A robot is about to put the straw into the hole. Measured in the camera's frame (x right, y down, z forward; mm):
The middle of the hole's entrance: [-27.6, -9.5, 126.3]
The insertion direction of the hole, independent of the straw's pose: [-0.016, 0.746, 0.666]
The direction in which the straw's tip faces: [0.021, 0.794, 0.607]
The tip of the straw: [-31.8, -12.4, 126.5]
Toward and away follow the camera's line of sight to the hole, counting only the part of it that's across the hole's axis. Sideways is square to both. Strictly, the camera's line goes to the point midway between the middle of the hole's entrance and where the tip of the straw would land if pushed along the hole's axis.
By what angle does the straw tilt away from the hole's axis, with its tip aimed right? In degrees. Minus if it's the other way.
1
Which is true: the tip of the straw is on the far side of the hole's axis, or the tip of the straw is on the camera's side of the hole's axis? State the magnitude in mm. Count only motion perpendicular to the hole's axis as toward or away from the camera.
3.2 mm to the far side
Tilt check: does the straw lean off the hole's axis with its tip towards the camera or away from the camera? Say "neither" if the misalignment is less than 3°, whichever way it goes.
Towards
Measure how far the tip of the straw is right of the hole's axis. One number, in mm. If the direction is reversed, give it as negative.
-3.4
